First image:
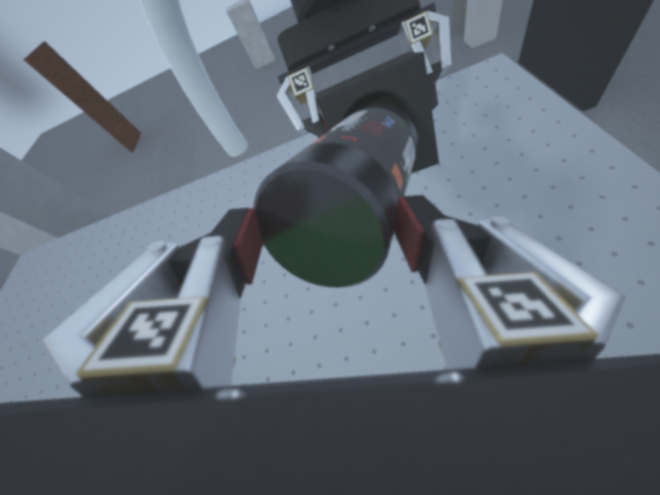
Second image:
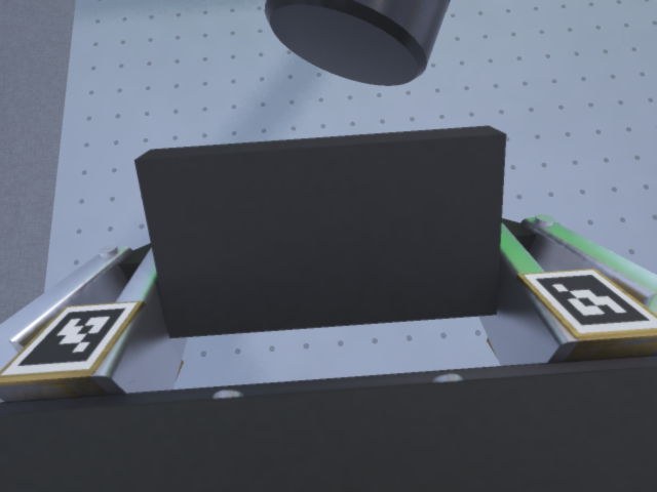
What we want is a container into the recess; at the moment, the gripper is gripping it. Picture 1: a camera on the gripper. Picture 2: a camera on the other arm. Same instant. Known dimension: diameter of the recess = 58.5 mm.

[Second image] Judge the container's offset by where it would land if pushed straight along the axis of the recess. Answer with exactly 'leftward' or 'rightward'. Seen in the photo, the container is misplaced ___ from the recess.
rightward
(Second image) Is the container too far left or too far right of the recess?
right
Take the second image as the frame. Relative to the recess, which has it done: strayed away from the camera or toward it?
toward
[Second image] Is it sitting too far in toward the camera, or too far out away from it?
Too far in toward the camera
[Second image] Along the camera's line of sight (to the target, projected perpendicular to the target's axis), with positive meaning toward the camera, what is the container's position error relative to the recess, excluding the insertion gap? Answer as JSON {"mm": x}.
{"mm": 1.5}
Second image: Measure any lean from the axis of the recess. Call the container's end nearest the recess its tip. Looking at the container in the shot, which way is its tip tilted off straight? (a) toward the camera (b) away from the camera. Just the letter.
b
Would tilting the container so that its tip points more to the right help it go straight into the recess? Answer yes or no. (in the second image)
yes
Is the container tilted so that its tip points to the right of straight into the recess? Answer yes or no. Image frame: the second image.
no
